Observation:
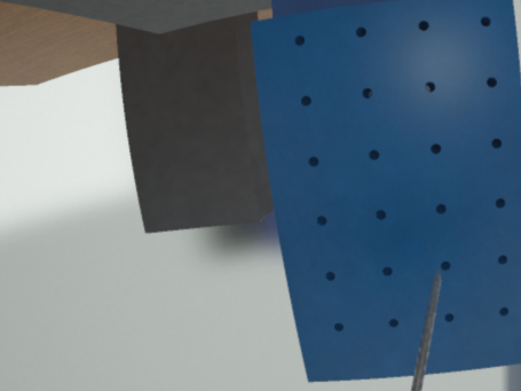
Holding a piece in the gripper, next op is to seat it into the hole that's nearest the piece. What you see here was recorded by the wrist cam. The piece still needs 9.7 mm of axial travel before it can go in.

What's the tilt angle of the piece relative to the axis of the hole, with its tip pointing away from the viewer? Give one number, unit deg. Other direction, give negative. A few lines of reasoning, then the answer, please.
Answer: Tip at [438, 268]
20 mm back along its center line: [423, 352]
If it were straight, that would be at [446, 307]
The difference has a component of 49.6 px away from the viewer
At about 4.65 px/mm, that's 49.6 / 4.65 = 10.7 mm
Its rear end leans asin(10.7 / 20) = 32° that way, so its tip points toward the viewer
Final answer: -32
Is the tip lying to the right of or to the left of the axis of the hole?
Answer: Left
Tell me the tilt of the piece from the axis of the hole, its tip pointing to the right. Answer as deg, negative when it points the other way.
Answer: 19
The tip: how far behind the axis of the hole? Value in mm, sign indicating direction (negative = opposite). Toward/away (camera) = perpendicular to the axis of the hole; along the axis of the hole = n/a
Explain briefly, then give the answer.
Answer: Tip at [438, 268], hole at [445, 265]
Gap along the axis ≈ 9.7 mm
Pushed straight in, it lands at [435, 254]
Its miss has a component of 13.6 px toward the viewer
Scale that way ≈ 3.92 px/mm
Offset = 13.6 / 3.92 = 3.5 mm
Final answer: -3.5
